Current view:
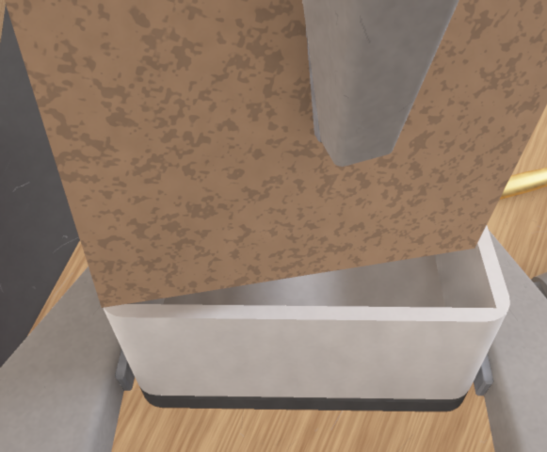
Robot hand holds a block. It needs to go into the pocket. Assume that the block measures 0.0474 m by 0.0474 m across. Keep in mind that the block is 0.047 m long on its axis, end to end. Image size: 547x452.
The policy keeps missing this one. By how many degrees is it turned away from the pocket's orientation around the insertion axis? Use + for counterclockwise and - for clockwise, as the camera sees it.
15.9°

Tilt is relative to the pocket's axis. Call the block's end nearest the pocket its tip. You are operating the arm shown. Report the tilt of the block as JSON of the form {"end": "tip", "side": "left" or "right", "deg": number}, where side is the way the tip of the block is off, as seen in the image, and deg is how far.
{"end": "tip", "side": "left", "deg": 5.1}

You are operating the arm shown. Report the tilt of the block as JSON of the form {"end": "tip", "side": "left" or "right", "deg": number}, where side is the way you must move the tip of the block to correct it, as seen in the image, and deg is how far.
{"end": "tip", "side": "right", "deg": 5.1}

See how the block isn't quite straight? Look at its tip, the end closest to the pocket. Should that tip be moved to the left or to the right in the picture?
Right

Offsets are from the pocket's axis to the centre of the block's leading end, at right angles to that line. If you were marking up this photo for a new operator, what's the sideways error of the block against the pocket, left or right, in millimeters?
Left, 6.5 mm
